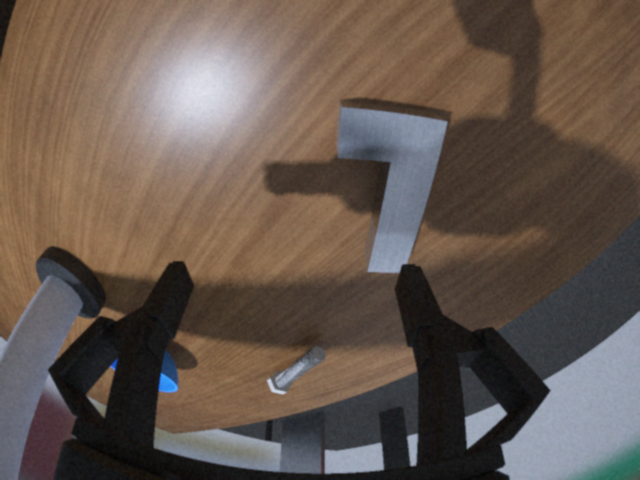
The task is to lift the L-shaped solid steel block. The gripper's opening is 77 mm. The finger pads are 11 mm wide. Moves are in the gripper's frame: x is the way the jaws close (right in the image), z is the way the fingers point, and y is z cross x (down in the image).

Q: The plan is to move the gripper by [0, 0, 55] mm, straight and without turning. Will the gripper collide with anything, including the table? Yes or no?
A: Yes
